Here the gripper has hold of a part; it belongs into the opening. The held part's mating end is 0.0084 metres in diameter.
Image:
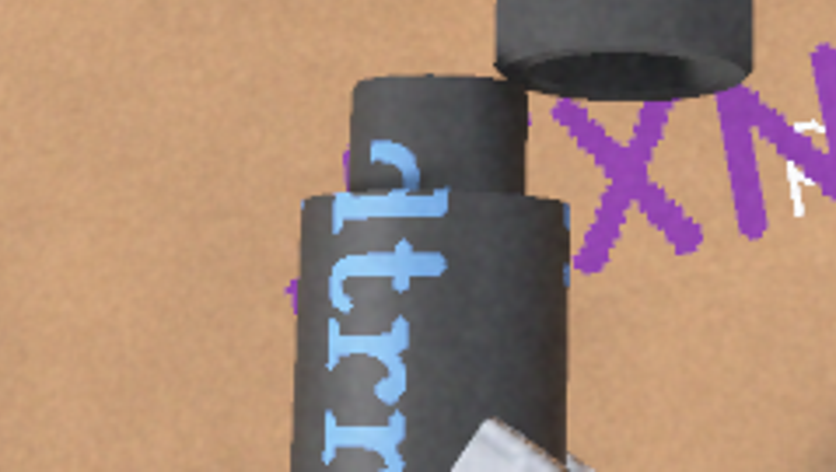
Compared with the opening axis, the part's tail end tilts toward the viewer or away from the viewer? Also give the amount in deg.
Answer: away, 5°
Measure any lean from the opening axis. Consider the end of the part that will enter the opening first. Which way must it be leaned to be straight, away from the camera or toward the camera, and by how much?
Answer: Away from the camera, 5°
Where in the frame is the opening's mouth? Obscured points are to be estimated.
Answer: (623, 75)
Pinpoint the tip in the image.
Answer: (440, 85)
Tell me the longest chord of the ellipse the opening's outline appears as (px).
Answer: 186 px
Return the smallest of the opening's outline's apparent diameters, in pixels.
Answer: 42 px
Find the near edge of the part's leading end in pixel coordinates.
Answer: (438, 74)
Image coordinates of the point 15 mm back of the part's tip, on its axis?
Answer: (430, 412)
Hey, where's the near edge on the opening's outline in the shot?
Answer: (627, 53)
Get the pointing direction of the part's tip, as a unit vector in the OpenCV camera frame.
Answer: [0.01, -0.96, 0.28]
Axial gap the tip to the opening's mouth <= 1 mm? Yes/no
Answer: yes
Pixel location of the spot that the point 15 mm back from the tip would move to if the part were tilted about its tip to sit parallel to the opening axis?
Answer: (428, 410)
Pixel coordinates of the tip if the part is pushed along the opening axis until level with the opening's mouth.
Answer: (440, 73)
